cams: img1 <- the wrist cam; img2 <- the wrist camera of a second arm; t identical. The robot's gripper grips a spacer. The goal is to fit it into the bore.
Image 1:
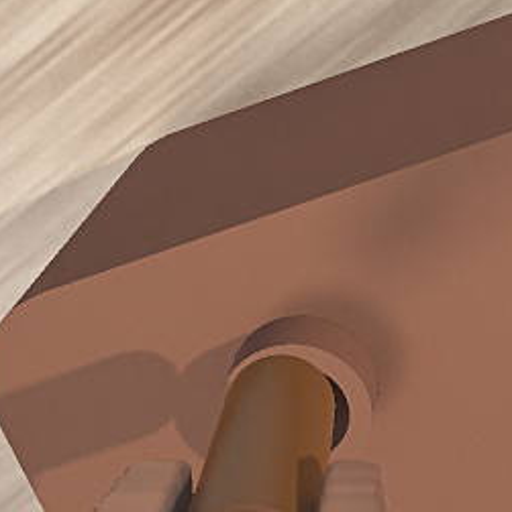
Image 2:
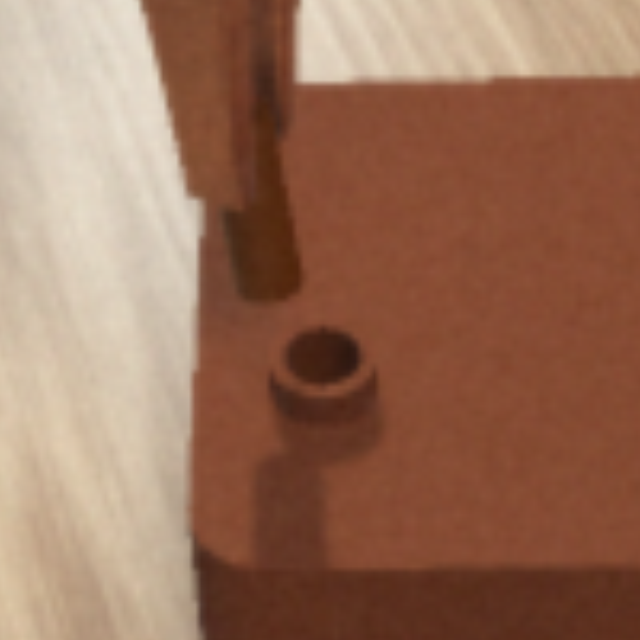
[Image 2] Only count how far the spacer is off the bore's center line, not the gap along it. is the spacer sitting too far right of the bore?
no

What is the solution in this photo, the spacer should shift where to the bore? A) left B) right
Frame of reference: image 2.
B

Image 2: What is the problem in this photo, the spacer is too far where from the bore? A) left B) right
A

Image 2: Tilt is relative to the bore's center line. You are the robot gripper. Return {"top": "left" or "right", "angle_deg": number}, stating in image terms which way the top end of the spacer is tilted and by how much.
{"top": "left", "angle_deg": 6}

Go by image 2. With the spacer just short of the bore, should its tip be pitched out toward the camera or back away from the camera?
Back away from the camera

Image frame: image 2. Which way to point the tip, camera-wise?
Away from the camera.

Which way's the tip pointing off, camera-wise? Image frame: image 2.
Toward the camera.

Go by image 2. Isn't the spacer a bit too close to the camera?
No

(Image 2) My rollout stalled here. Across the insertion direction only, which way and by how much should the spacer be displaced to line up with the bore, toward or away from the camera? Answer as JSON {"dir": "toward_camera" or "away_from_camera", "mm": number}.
{"dir": "toward_camera", "mm": 2.6}
